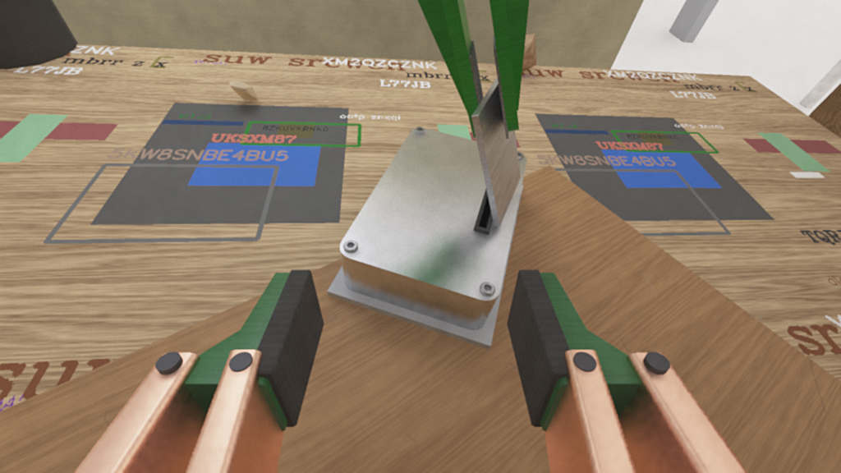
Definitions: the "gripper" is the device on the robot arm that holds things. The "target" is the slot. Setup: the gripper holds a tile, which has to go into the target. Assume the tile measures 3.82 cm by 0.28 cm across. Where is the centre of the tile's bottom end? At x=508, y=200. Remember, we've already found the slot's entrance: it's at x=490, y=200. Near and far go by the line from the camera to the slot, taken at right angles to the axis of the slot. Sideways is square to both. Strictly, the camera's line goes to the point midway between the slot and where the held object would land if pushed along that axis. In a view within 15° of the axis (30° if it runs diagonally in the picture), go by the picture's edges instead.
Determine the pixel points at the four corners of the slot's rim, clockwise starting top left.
x=493, y=177, x=500, y=178, x=486, y=228, x=478, y=225

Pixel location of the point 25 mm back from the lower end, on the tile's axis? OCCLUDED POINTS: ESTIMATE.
x=501, y=159

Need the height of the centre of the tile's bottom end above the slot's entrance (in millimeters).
1.8

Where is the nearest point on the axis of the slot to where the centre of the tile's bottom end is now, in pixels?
x=491, y=198

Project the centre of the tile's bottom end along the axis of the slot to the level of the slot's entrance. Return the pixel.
x=507, y=203

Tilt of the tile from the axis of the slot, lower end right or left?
right

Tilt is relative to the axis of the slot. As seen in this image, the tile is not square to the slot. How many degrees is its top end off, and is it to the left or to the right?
21.9 degrees, to the left

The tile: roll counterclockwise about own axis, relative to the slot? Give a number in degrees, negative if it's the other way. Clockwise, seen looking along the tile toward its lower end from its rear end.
-7.4

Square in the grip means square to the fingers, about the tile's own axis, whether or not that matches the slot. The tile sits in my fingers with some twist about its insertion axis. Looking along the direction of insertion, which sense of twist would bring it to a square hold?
Counterclockwise

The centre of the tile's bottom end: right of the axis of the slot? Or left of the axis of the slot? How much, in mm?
8.6 mm right

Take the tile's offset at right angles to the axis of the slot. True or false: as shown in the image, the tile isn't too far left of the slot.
True
